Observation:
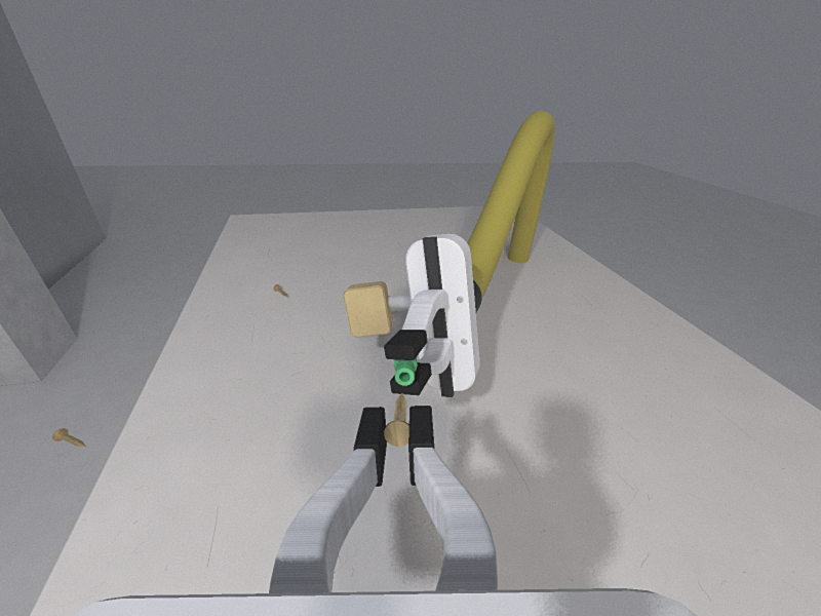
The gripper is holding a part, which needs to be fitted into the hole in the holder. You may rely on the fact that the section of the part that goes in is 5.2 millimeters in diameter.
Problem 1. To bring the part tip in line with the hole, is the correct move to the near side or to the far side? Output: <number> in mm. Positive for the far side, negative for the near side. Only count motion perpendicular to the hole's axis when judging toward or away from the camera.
4.6

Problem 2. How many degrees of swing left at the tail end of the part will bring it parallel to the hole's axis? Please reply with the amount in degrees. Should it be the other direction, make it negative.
-1

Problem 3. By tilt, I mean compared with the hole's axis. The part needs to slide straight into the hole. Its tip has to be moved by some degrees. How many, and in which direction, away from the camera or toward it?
3 degrees, toward the camera.

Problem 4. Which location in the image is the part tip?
(402, 393)

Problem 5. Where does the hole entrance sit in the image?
(404, 376)

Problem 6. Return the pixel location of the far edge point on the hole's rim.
(404, 381)

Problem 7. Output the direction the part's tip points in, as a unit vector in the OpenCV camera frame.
[0.02, -0.26, 0.97]

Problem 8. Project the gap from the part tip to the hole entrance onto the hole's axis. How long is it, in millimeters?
25.2 mm

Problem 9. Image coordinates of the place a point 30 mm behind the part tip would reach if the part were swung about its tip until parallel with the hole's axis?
(399, 433)

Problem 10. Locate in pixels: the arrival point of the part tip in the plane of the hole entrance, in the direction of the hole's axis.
(403, 369)

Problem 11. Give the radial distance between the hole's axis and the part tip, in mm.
4.6 mm
